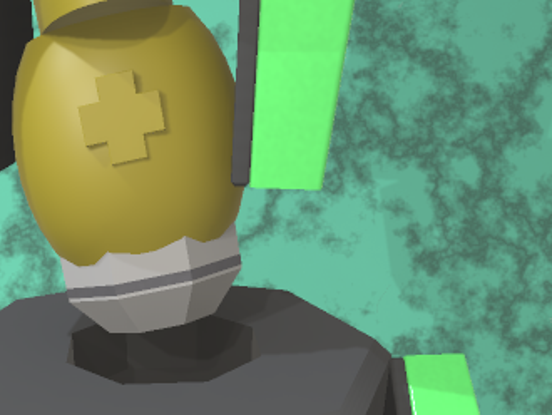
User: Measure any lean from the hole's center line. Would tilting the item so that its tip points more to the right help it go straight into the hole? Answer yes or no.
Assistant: no
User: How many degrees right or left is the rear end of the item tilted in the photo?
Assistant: 9° left.
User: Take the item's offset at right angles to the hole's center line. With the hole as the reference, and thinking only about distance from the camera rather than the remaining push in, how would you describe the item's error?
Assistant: Further from the camera than the target
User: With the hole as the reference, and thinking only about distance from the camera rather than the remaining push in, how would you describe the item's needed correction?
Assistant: Closer to the camera
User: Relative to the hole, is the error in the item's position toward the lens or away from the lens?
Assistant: Away from the lens
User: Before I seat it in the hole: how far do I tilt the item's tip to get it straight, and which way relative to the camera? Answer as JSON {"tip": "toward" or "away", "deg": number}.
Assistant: {"tip": "away", "deg": 11}
